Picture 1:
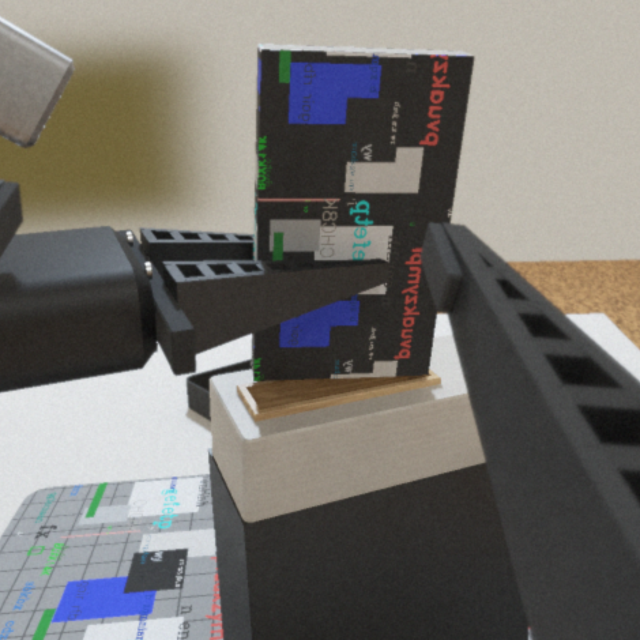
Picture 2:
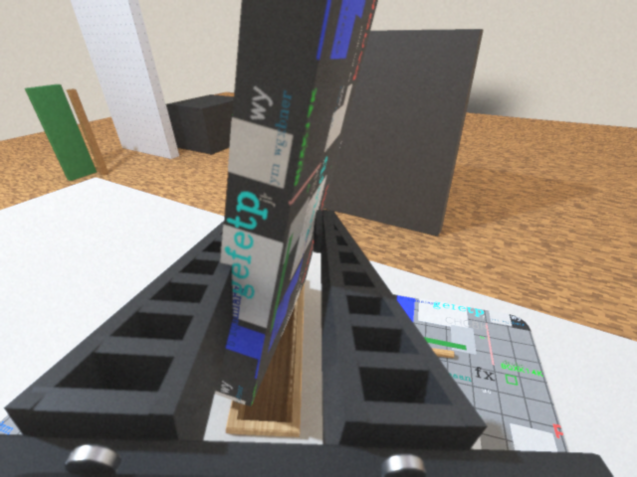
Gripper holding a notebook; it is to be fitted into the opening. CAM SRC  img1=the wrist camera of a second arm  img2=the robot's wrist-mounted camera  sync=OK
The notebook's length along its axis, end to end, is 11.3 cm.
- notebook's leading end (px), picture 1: (339, 368)
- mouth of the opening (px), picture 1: (340, 381)
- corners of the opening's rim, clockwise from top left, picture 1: (245, 386), (409, 356), (431, 375), (259, 409)
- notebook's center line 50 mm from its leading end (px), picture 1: (349, 242)
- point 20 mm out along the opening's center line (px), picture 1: (342, 331)
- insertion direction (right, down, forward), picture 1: [-0.01, 0.94, 0.35]
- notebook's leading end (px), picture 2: (268, 323)
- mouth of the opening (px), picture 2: (275, 332)
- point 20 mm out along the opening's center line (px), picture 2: (279, 293)
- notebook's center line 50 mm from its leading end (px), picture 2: (291, 207)
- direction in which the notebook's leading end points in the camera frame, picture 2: [-0.22, 0.82, 0.52]
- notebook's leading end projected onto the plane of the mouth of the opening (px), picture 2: (267, 329)
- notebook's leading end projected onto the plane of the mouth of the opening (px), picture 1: (339, 377)
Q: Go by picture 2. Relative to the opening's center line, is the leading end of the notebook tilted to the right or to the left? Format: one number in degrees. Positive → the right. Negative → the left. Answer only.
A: -4
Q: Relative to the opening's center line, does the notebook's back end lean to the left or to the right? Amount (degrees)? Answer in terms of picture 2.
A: right, 4 deg
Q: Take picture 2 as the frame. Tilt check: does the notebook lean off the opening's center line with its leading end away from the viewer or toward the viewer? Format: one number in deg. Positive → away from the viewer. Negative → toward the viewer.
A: 0
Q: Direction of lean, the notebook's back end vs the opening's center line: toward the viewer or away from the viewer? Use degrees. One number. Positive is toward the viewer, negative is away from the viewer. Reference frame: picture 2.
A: 0
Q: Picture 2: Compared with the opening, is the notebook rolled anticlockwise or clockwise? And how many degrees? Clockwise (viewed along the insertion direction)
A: clockwise, 14 deg
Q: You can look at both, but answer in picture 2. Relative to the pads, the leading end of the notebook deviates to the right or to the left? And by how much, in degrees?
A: left, 6 deg
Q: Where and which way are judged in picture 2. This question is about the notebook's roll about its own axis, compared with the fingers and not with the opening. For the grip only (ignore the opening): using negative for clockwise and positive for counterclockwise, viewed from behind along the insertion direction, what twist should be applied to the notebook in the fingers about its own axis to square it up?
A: 14°
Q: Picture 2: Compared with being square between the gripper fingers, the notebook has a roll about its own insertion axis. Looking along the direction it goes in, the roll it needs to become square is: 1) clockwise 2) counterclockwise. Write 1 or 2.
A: 2
